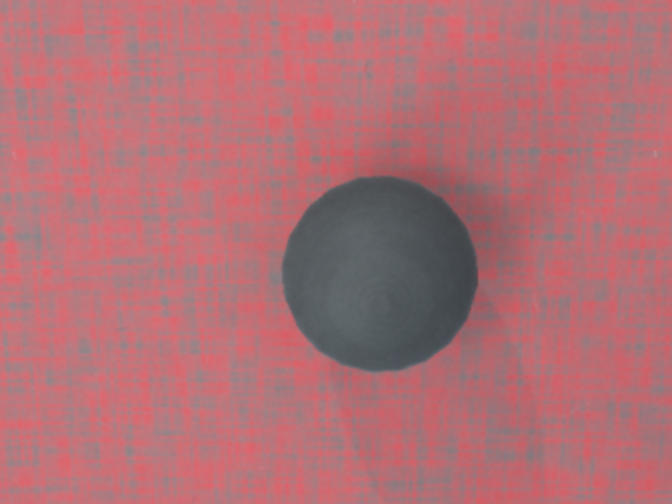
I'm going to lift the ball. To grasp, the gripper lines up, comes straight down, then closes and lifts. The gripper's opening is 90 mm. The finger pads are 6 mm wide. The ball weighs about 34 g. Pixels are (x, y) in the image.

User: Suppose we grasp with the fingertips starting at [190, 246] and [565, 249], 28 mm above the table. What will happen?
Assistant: It's held firmly, and lifts cleanly.
